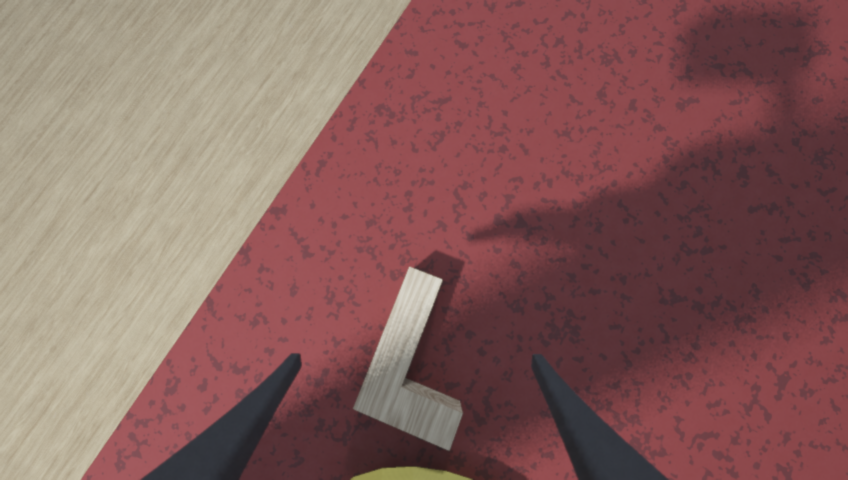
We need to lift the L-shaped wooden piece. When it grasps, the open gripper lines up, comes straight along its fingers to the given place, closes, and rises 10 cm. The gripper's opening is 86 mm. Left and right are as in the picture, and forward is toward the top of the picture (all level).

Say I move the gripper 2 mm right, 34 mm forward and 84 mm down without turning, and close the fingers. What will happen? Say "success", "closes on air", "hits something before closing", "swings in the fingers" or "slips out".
slips out

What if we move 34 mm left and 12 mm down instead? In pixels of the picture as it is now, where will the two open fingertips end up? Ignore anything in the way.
(231, 353) and (439, 354)

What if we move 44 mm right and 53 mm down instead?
(423, 340) and (589, 341)

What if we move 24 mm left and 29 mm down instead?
(274, 347) and (461, 348)
